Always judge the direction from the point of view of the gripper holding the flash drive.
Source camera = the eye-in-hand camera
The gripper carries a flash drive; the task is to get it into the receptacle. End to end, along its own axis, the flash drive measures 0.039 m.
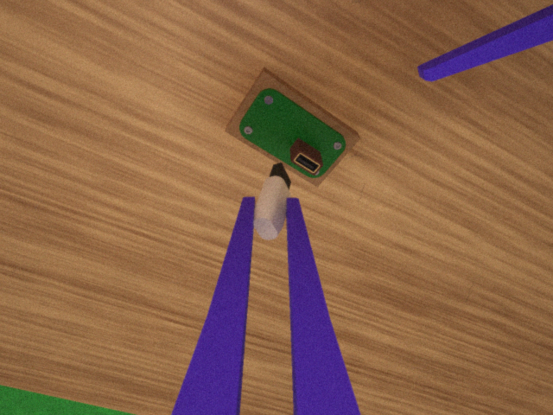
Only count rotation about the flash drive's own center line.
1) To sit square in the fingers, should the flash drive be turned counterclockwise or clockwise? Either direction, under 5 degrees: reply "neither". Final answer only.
clockwise

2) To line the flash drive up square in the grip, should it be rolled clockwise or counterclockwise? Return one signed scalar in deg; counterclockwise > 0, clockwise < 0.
-26

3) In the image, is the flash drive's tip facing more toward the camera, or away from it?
away
